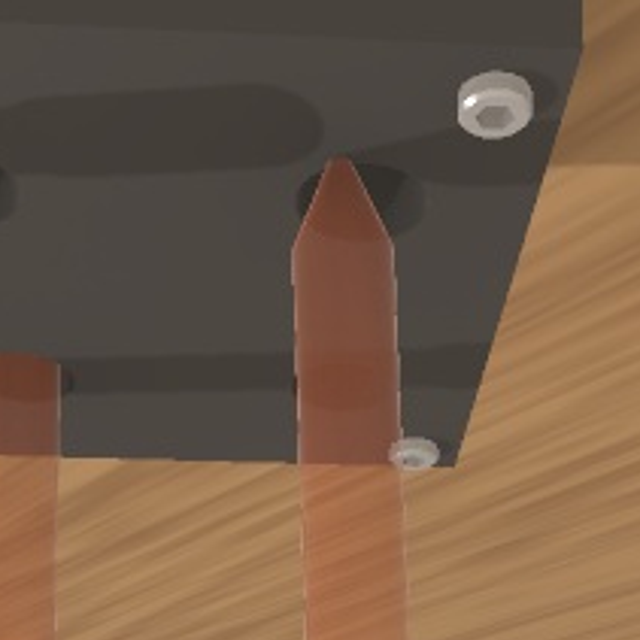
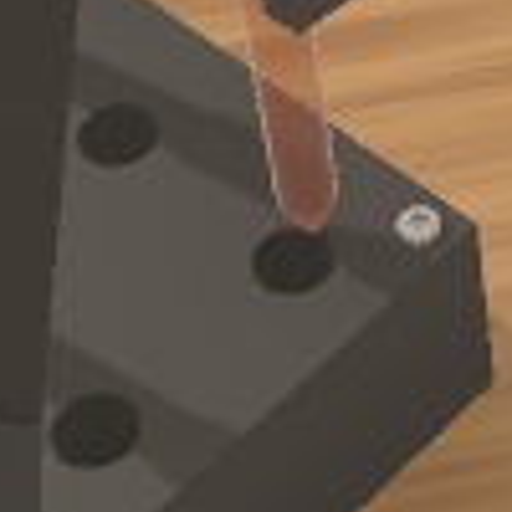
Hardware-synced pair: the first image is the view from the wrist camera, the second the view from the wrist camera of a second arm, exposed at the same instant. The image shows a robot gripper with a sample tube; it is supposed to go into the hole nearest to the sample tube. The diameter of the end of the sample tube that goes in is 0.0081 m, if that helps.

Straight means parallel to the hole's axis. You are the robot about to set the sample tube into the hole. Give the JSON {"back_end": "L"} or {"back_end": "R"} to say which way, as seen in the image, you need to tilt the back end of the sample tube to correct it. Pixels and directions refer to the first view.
{"back_end": "L"}
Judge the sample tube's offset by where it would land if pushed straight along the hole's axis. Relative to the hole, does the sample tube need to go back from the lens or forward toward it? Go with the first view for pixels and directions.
Back from the lens, 5.7 mm.
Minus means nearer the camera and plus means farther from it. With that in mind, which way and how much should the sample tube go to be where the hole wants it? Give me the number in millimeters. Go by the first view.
+5.7 mm
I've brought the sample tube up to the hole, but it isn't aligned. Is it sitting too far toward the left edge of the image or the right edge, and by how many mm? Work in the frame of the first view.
The left edge, 1.8 mm
